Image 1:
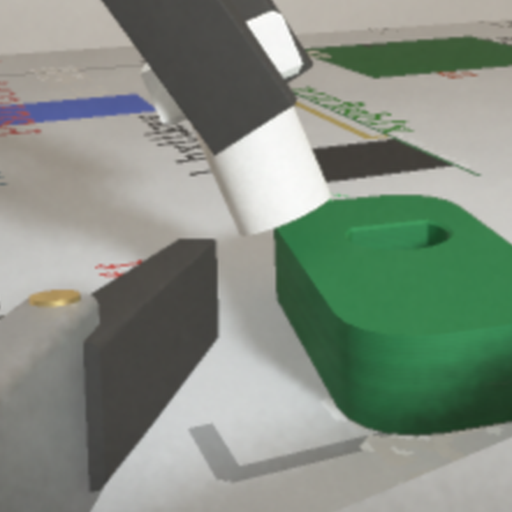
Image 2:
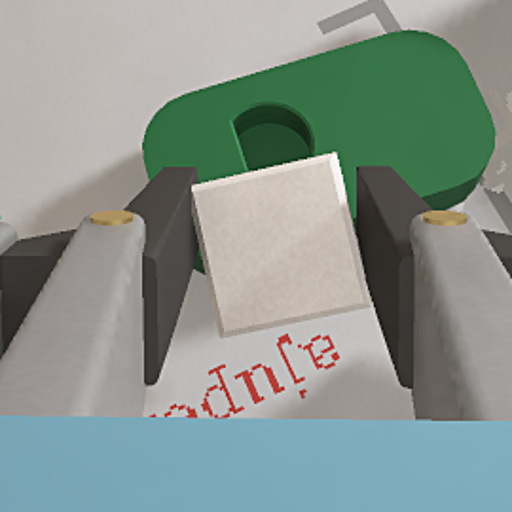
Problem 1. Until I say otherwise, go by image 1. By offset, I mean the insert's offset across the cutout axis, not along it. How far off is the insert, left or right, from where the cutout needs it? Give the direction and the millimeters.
18 mm left
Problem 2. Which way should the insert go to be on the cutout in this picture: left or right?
right
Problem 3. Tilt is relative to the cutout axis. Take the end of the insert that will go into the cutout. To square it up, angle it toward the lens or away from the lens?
Away from the lens
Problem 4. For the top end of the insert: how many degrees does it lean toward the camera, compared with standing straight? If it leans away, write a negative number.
-5°
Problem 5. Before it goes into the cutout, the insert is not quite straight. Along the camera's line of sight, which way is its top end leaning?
Away from the camera
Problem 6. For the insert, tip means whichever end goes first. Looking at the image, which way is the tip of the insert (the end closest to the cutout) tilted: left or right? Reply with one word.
right
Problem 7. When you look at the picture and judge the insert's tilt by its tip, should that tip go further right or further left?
The tip should go further left.
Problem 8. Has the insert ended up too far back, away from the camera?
No
